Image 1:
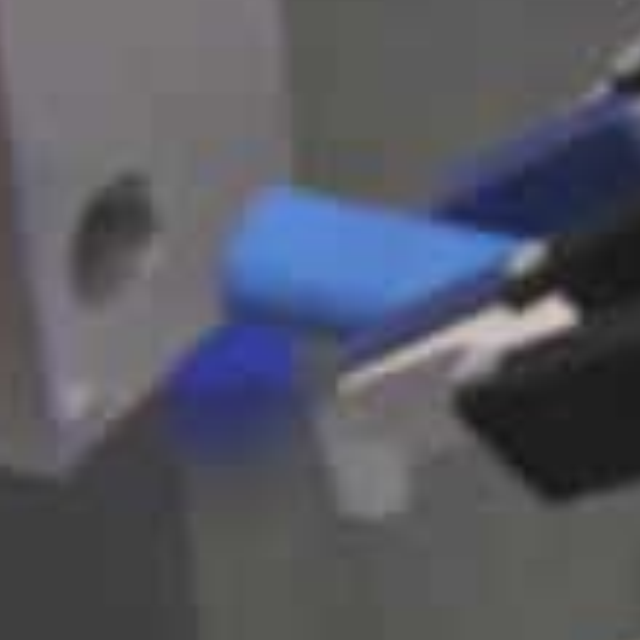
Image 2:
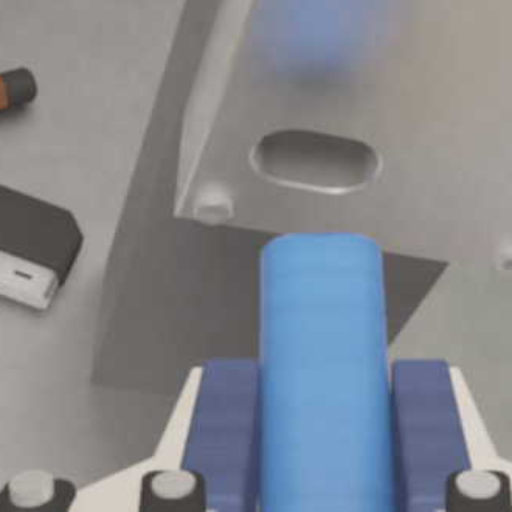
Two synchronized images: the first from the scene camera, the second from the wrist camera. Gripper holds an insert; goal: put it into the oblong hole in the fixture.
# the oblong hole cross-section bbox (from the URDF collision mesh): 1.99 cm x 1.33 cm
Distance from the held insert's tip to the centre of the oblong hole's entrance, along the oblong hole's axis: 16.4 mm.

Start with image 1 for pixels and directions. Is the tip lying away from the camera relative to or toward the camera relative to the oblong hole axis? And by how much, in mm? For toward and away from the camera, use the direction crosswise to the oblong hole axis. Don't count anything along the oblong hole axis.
toward, 0.2 mm
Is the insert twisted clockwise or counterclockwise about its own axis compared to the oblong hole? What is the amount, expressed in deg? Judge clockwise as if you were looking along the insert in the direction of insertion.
counterclockwise, 17.4 deg
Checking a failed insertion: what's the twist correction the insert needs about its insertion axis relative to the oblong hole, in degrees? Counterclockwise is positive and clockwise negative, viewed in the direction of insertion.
-17.4°
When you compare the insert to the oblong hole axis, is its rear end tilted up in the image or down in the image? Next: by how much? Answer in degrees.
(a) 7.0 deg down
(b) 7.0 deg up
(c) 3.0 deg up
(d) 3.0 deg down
d
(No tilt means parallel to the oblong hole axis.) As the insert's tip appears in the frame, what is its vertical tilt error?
Tip tilted up
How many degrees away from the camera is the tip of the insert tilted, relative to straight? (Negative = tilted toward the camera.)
-4.6°
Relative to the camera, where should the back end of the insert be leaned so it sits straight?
Toward the camera
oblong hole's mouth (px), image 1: (116, 243)
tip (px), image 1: (246, 253)
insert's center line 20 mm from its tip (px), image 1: (411, 288)
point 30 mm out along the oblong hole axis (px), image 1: (354, 280)
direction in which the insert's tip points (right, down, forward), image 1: [-0.96, -0.23, 0.17]
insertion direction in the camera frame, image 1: [-0.95, -0.18, 0.25]
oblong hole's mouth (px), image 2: (316, 162)
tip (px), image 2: (320, 248)
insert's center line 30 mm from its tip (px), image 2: (326, 453)
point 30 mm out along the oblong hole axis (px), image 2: (316, 334)
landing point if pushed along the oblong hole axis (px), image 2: (320, 158)
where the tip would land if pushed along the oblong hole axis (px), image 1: (117, 233)
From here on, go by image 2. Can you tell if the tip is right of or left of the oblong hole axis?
right
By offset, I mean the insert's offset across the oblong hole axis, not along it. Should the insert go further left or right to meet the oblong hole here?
left
